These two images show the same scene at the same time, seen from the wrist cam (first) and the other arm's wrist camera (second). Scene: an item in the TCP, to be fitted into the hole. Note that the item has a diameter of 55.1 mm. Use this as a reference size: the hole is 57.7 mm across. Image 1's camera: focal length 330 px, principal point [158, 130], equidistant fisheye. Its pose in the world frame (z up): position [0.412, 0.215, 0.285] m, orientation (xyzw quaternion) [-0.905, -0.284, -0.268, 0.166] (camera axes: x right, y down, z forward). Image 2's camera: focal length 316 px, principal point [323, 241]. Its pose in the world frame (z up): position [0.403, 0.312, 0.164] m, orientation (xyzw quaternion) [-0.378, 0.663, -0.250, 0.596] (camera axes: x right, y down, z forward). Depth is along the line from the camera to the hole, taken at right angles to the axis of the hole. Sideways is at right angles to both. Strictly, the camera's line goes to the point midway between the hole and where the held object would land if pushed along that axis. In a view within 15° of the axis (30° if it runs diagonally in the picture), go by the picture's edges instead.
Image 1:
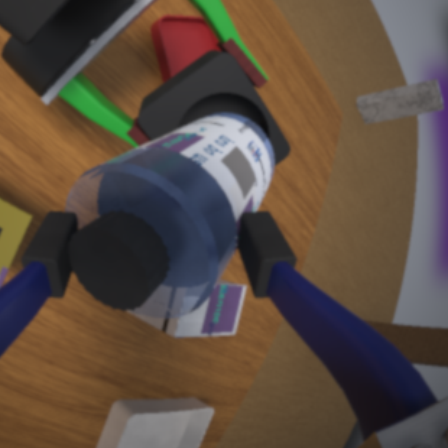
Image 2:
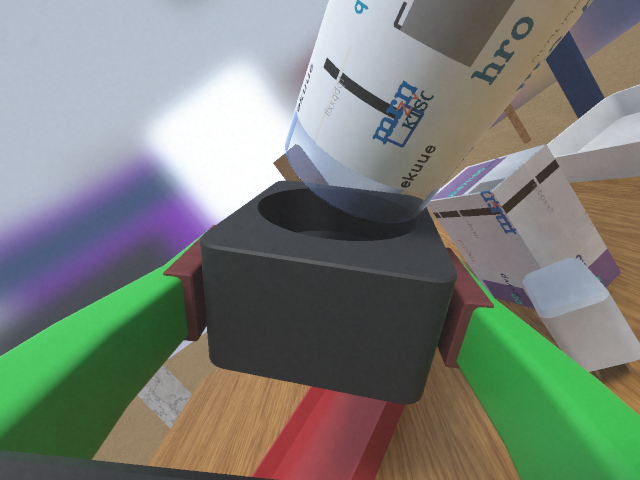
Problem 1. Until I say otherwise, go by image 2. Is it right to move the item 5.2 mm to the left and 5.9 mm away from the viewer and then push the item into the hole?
No. That move goes the wrong way. Tilt the item's back end 18.2 degrees to the left and 21.4 degrees away from the viewer, pivoting on its leading end. Shift the item 5.2 mm to the left and 5.9 mm toward the viewer. Then push it straight in.
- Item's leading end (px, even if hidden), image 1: [226, 160]
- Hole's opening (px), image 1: [223, 140]
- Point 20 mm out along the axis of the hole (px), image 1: [230, 151]
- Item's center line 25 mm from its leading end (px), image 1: [212, 174]
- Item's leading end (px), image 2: [356, 170]
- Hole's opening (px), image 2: [337, 208]
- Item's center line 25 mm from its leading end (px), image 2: [390, 107]
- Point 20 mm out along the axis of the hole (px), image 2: [343, 153]
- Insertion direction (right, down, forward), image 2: [-0.08, 0.91, 0.40]
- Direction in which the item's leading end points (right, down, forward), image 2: [-0.35, 0.63, 0.69]
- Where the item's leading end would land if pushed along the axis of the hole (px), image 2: [351, 205]
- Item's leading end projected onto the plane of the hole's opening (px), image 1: [222, 152]
